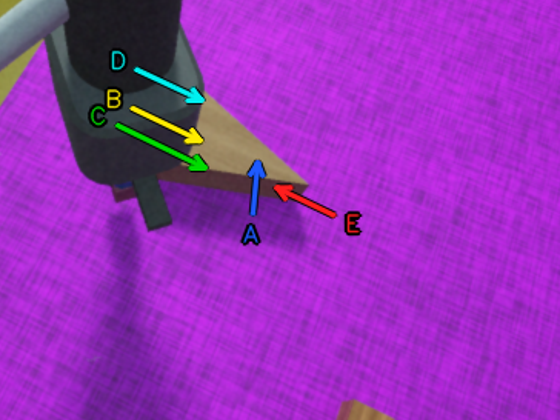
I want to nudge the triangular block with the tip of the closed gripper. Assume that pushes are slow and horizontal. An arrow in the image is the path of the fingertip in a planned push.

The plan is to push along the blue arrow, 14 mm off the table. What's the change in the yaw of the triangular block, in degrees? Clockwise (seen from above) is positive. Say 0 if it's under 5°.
-29
